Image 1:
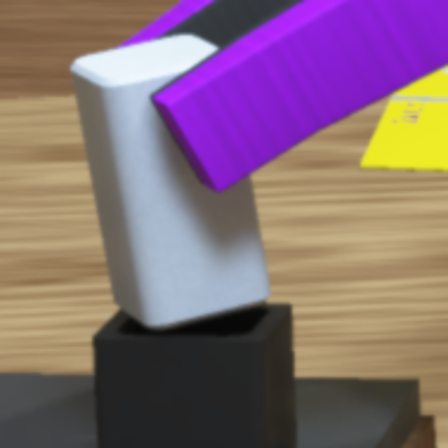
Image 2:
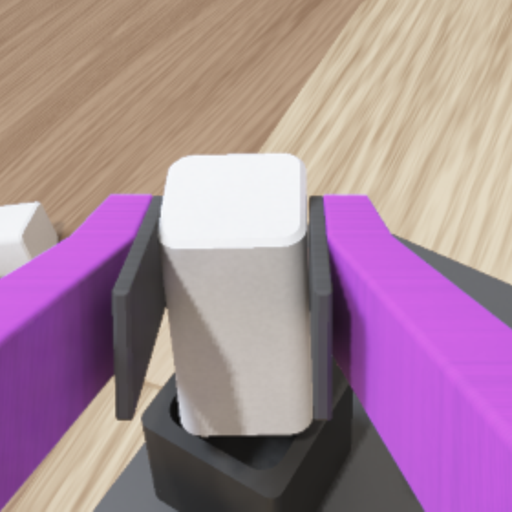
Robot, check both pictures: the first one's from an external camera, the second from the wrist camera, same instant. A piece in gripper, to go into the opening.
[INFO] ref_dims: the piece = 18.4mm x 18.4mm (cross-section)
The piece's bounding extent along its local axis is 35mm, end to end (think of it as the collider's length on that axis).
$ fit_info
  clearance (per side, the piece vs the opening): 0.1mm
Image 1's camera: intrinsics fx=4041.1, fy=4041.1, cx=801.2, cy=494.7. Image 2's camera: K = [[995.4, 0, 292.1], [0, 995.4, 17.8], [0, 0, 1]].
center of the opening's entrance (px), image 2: (249, 394)
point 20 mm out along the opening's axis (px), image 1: (187, 177)
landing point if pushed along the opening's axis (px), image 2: (249, 394)
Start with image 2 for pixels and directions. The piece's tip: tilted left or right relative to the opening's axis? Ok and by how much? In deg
0°
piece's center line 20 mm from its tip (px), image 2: (241, 281)
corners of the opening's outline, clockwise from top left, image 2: (231, 320), (336, 373), (270, 478), (159, 415)
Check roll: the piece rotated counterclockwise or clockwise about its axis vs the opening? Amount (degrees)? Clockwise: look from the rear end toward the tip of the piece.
31° counterclockwise
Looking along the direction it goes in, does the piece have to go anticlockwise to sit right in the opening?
No
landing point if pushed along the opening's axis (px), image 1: (194, 320)
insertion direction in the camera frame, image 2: [0.02, 0.80, 0.60]
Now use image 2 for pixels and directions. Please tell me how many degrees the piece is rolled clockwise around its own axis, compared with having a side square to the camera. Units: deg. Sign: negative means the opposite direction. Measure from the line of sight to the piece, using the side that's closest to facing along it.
6
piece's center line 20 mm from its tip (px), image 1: (168, 163)
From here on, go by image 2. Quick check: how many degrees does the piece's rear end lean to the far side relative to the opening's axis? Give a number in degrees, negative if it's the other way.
8
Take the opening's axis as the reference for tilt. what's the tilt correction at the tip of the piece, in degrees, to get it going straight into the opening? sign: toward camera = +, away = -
-8°
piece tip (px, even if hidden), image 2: (249, 384)
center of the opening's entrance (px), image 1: (193, 320)
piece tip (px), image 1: (193, 303)
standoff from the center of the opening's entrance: 0.0024 m
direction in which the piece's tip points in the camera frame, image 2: [0.03, 0.88, 0.48]
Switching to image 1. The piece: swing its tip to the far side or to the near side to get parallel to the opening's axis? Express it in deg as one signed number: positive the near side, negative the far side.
4
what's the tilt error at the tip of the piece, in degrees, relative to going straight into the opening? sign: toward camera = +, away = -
-4°
